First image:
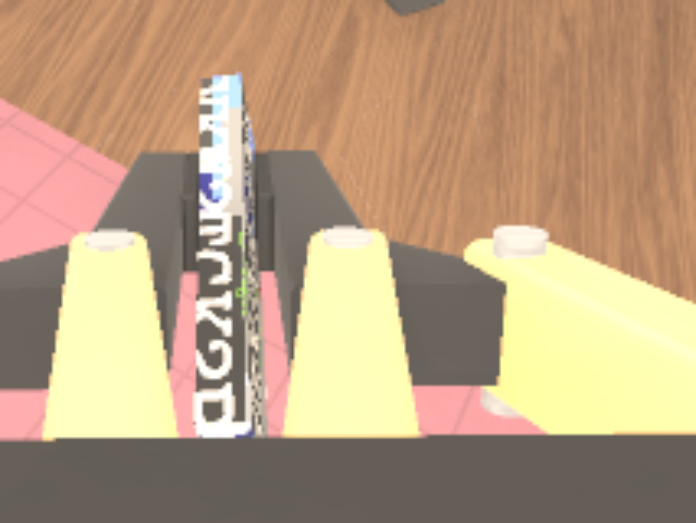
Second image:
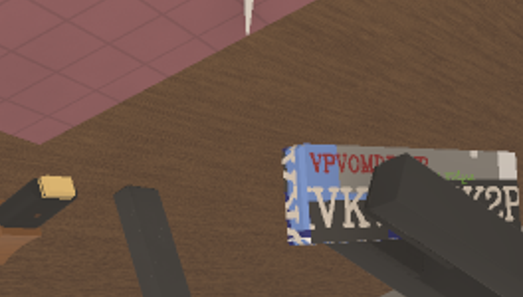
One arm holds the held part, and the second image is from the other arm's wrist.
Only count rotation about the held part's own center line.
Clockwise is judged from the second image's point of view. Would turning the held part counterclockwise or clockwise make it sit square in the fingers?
counterclockwise

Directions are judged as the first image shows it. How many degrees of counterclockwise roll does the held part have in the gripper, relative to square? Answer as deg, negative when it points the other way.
9

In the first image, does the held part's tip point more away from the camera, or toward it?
away

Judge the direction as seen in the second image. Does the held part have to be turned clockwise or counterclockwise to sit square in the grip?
counterclockwise
